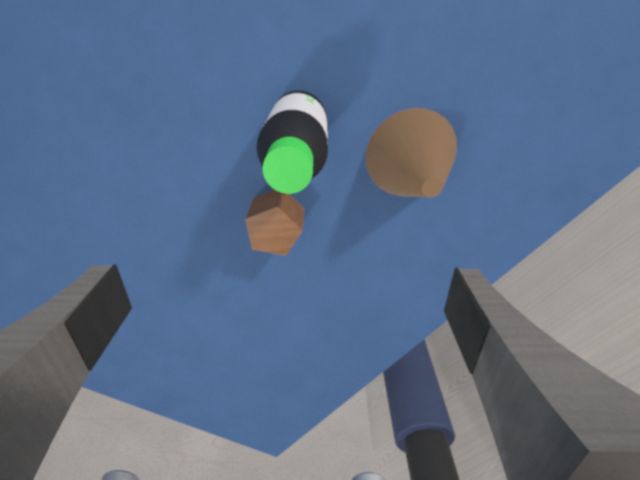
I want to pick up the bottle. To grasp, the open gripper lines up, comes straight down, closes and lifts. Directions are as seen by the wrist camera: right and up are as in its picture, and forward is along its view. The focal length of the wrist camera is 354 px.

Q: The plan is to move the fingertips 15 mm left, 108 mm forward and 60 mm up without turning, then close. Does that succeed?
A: Yes
